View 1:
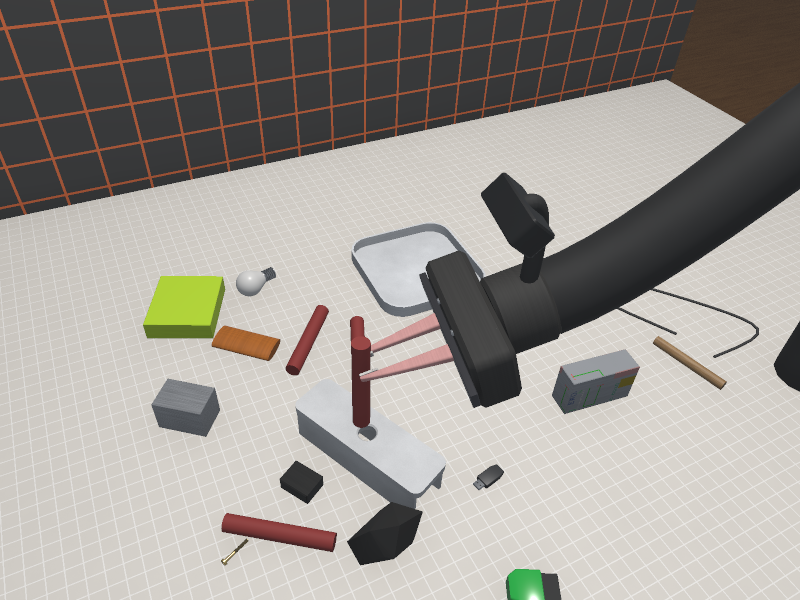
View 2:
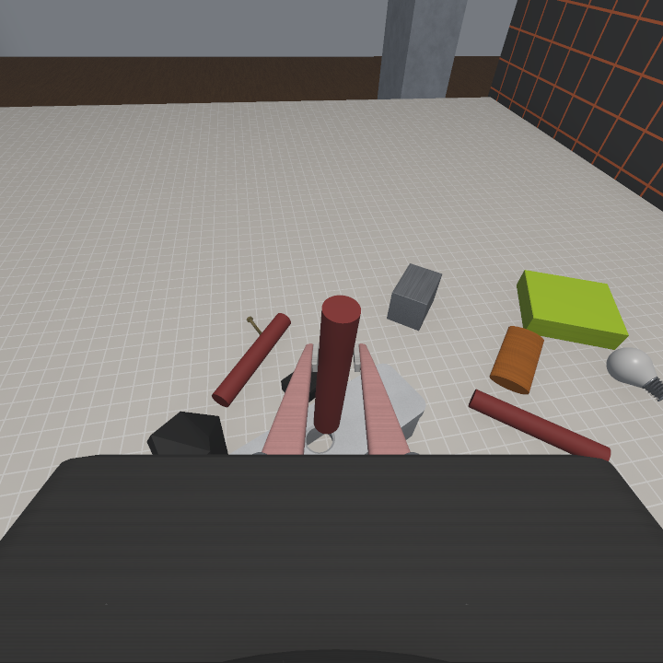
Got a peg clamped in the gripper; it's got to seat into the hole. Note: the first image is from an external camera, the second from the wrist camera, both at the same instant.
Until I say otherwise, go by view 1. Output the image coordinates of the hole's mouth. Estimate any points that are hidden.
(367, 432)

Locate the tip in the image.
(361, 420)

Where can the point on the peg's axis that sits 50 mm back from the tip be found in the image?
(361, 380)

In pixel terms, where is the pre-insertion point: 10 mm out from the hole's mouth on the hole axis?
(367, 425)

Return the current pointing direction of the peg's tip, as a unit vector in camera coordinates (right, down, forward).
[-0.03, 0.76, 0.65]

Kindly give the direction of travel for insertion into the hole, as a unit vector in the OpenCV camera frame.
[-0.04, 0.74, 0.68]

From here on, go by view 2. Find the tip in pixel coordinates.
(326, 421)

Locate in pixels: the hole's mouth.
(319, 438)

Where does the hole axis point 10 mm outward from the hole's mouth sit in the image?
(319, 430)

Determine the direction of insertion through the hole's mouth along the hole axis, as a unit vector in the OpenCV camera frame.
[-0.04, 0.67, 0.74]

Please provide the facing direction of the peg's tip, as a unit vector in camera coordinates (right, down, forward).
[-0.08, 0.66, 0.75]

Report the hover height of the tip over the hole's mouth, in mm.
12 mm

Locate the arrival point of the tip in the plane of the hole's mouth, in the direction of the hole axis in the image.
(326, 431)

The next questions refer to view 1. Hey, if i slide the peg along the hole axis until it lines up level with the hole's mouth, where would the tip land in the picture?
(361, 429)

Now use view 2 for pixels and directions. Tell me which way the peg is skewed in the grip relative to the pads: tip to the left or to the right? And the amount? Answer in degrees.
Left, 5°

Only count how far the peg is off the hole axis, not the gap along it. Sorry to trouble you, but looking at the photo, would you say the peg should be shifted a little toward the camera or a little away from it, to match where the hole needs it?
toward

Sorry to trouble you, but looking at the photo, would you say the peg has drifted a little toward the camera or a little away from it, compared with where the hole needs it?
away

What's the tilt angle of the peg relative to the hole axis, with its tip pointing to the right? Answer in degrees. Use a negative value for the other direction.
-2

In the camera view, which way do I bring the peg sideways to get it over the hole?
To the left

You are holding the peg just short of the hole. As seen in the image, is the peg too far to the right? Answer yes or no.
Yes

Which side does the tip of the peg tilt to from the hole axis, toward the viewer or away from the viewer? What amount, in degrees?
0°
